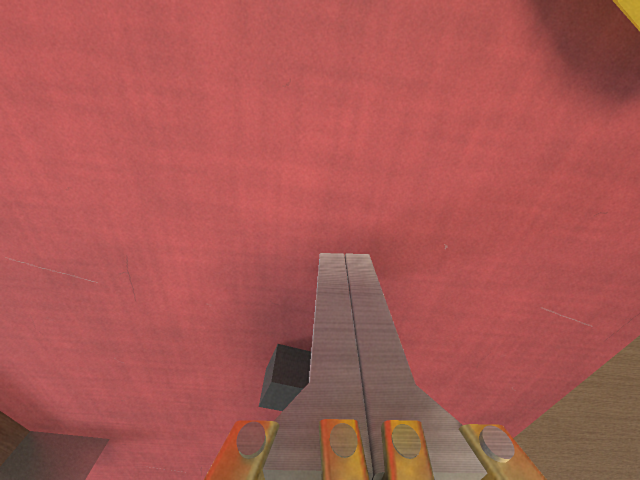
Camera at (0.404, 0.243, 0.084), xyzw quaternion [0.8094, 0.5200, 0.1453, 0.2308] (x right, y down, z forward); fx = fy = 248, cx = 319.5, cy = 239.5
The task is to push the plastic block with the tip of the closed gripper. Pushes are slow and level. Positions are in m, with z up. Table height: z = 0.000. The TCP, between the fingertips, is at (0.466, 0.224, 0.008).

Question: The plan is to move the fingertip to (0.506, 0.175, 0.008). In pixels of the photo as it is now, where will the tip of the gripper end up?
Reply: (282, 363)

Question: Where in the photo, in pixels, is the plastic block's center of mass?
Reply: (287, 378)

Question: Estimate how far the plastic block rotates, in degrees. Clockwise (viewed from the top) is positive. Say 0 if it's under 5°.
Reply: -20

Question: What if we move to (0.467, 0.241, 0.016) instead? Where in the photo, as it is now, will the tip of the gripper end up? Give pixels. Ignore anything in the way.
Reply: (391, 279)

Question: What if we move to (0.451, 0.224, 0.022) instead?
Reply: (327, 273)

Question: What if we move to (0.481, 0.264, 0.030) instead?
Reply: (482, 316)
